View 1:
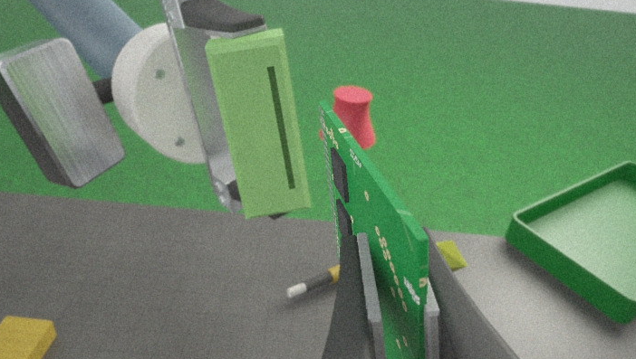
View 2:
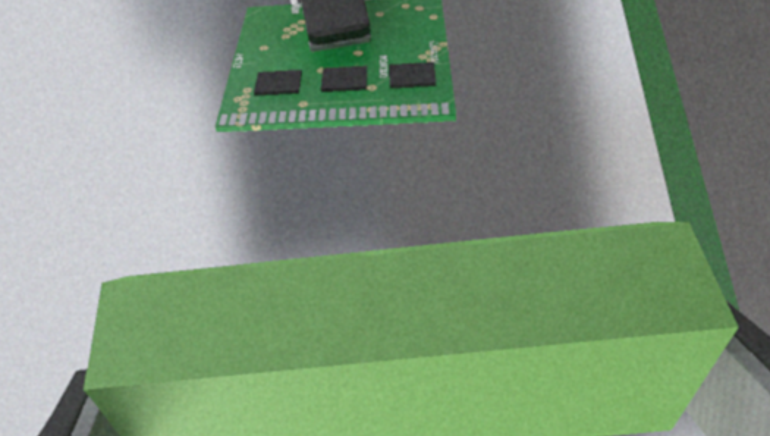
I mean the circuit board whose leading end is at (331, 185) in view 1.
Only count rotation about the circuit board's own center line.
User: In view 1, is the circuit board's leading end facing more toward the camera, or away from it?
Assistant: away
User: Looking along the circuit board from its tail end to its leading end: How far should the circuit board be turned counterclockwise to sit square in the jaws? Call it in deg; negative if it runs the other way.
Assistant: 1
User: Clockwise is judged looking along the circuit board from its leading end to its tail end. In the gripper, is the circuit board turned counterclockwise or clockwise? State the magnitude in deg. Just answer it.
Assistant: counterclockwise, 1°
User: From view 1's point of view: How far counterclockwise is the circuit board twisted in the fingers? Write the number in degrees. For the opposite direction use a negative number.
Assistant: -1
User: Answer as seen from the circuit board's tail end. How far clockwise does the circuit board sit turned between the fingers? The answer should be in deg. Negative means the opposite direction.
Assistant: 1
